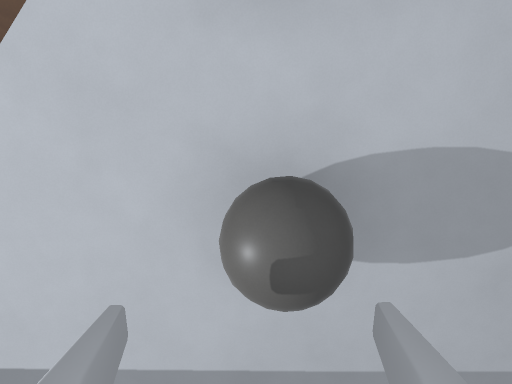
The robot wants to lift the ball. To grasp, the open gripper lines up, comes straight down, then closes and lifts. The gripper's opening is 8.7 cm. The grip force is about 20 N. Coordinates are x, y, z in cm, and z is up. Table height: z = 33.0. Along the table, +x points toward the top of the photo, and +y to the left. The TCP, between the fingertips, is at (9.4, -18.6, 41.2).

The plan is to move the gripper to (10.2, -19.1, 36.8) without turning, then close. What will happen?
It's held firmly, and lifts cleanly.

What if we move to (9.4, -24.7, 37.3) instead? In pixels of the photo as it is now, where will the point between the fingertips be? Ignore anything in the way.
(391, 262)

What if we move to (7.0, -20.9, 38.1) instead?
(303, 321)

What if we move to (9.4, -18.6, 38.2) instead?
(250, 274)
